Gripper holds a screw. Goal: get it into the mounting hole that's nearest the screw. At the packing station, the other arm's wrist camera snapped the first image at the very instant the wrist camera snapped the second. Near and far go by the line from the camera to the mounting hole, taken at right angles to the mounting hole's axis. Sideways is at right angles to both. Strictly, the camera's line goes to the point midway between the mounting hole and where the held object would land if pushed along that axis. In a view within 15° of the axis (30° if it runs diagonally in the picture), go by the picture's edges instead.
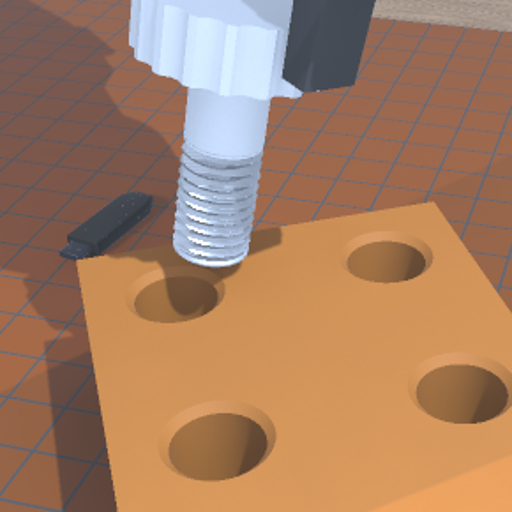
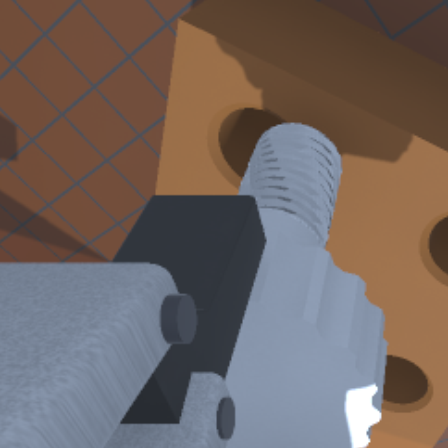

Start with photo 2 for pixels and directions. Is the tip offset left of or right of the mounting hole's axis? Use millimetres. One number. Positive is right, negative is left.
8.1
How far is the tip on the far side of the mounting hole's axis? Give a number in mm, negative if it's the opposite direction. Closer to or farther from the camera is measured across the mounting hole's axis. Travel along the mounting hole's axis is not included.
-11.0
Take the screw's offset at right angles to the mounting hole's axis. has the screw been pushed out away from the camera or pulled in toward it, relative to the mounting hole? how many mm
pulled in toward the camera, 11.0 mm
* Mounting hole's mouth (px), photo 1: (175, 293)
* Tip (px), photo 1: (210, 248)
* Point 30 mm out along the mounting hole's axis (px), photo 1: (161, 190)
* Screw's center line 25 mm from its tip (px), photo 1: (221, 162)
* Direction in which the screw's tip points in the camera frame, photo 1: [-0.20, 0.83, 0.53]
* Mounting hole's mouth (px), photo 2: (257, 153)
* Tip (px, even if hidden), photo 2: (299, 160)
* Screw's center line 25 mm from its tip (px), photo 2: (279, 229)
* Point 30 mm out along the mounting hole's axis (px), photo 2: (202, 221)
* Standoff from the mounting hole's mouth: 6.5 mm
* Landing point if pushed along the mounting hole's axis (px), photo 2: (308, 146)
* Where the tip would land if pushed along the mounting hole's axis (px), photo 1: (212, 268)
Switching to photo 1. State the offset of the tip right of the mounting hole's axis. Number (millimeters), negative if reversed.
10.1
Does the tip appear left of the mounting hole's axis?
No
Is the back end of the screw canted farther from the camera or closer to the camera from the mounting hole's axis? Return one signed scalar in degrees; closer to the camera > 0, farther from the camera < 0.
0
